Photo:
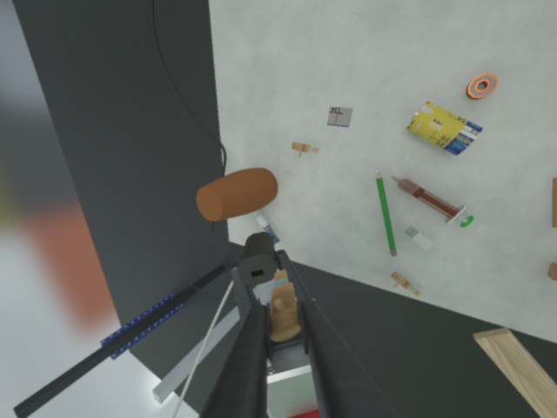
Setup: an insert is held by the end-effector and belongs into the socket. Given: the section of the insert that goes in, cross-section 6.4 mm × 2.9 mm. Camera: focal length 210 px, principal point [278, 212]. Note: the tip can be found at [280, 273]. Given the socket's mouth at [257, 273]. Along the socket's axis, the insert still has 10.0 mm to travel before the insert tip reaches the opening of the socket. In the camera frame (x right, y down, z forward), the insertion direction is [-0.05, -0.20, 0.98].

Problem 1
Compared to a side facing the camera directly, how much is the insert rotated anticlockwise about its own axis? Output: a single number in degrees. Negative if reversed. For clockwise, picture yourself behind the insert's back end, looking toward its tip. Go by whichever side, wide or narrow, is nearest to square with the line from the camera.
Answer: 21

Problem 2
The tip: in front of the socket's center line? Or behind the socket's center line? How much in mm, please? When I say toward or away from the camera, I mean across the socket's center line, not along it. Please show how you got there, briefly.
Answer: Tip at [280, 273], socket at [257, 273]
Gap along the axis ≈ 10.0 mm
Pushed straight in, it lands at [279, 265]
Its miss has a component of 7.6 px toward the viewer
Scale that way ≈ 1.51 px/mm
Offset = 7.6 / 1.51 = 5.0 mm
So: in front, 5.0 mm

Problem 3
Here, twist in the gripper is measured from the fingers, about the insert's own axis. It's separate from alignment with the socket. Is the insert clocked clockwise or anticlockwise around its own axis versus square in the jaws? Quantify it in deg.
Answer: anticlockwise, 21 degrees
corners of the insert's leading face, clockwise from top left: [274, 273], [284, 268], [286, 273], [276, 277]
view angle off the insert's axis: 29 degrees
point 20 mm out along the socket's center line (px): [255, 292]
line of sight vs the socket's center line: 28 degrees
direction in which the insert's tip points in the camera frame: [-0.03, -0.22, 0.98]
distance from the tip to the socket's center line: 14.6 mm
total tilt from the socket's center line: 2 degrees
